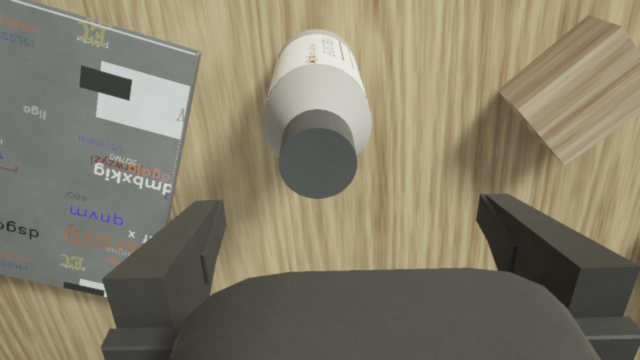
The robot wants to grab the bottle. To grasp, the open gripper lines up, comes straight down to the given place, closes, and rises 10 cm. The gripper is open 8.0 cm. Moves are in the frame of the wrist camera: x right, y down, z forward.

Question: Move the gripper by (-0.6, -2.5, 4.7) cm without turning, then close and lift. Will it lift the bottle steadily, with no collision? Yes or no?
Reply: Yes
